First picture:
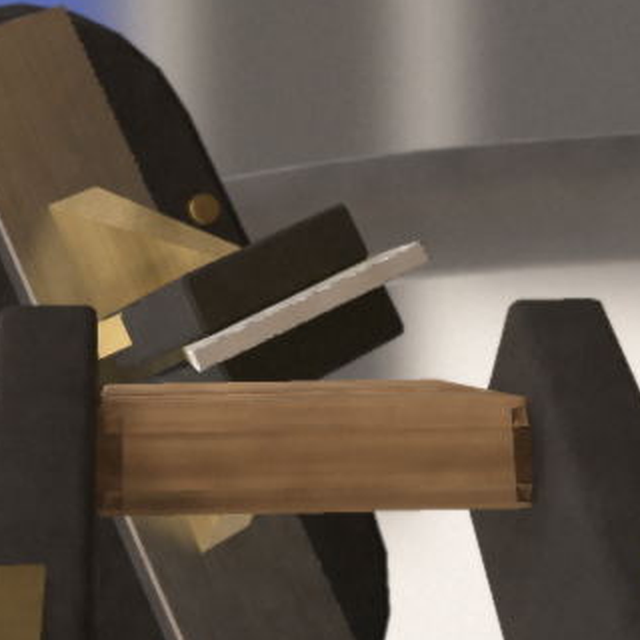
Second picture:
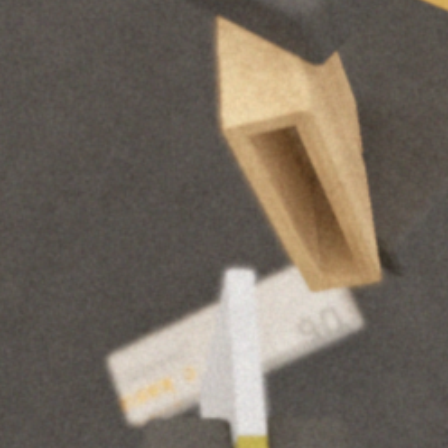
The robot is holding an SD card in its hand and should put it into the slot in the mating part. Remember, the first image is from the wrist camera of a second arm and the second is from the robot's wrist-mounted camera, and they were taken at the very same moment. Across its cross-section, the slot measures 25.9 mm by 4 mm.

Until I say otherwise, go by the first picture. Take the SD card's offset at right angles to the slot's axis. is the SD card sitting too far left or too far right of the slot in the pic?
too far right
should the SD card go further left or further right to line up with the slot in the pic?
further left
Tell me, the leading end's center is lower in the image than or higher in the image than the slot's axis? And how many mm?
10.0 mm higher
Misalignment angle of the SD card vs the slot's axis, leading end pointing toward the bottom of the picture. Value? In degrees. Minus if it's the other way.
0
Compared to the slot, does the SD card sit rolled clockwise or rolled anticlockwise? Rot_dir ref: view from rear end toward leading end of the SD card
Clockwise
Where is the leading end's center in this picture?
[312, 305]
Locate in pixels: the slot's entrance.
[275, 425]
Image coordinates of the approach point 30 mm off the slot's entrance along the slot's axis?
[243, 400]
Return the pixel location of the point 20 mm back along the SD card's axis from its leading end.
[287, 308]
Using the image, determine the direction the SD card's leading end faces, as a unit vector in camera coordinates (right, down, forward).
[0.03, -0.20, -0.98]
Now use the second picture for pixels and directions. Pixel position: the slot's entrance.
[310, 213]
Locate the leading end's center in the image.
[223, 334]
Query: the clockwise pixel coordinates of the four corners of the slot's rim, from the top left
[246, 136], [295, 124], [362, 276], [322, 283]
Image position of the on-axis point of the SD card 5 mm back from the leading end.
[226, 385]
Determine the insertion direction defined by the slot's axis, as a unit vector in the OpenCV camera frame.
[0.00, -0.83, 0.56]
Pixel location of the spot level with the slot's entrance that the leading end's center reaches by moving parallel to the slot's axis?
[219, 259]
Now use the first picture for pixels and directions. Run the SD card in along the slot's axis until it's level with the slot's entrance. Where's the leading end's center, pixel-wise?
[325, 304]
